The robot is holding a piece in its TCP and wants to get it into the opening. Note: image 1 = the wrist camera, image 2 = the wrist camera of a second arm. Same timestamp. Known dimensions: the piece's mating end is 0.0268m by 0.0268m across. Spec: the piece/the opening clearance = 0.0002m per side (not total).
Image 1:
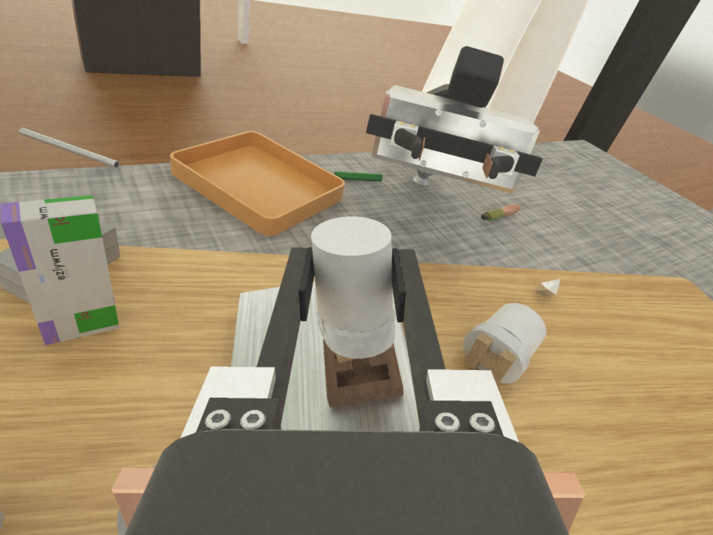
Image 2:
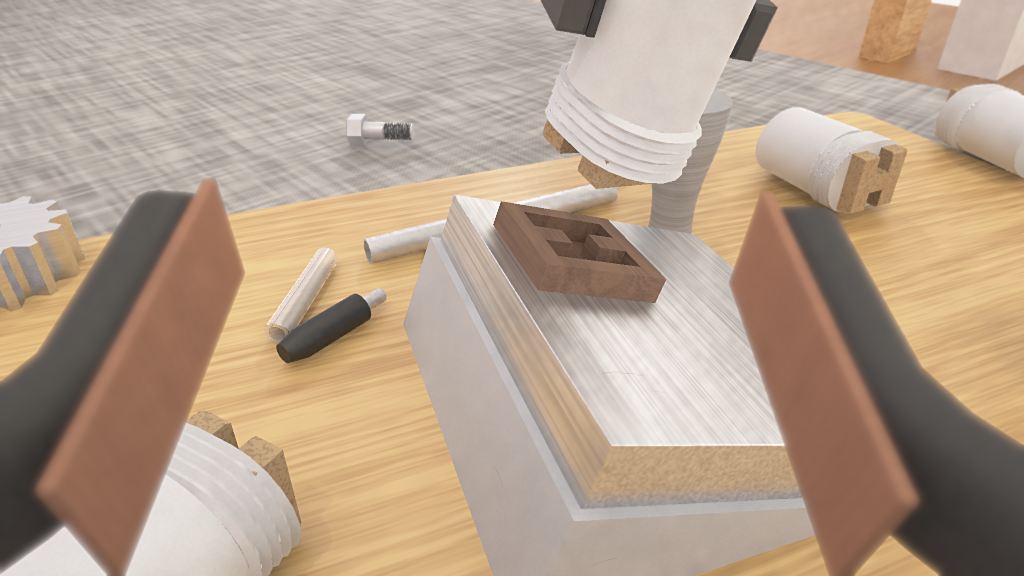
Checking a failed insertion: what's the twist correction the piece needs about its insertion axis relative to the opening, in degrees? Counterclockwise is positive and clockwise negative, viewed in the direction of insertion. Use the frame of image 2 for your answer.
-15°
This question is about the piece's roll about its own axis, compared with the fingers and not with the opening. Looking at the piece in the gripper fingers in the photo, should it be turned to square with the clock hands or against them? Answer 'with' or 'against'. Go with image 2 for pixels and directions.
with
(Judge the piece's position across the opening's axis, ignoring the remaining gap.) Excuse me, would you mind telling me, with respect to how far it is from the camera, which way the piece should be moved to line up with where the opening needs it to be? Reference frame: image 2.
Nearer the camera
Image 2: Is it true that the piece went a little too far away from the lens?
Yes
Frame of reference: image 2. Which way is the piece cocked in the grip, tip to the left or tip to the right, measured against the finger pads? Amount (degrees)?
Left, 3°
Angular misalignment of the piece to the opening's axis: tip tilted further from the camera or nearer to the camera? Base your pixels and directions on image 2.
Further
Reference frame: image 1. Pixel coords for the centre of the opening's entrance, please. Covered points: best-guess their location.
[360, 361]
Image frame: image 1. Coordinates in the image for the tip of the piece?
[356, 339]
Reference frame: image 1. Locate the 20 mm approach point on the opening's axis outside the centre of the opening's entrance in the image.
[356, 337]
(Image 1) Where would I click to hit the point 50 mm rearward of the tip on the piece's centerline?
[351, 249]
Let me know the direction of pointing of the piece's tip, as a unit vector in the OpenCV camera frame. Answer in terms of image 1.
[0.04, 0.86, 0.51]
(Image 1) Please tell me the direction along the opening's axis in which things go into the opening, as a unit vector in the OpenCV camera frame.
[0.11, 0.74, 0.66]
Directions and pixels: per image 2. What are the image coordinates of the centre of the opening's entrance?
[580, 238]
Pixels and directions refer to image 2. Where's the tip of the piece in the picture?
[604, 160]
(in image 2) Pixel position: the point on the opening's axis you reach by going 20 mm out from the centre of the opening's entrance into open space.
[605, 175]
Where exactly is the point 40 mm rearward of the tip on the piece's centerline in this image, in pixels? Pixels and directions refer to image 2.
[662, 21]
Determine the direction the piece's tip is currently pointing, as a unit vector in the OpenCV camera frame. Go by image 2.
[-0.27, 0.74, 0.61]
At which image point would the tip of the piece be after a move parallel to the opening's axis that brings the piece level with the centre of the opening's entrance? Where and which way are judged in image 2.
[575, 232]
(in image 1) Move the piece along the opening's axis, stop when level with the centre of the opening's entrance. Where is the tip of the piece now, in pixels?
[361, 367]
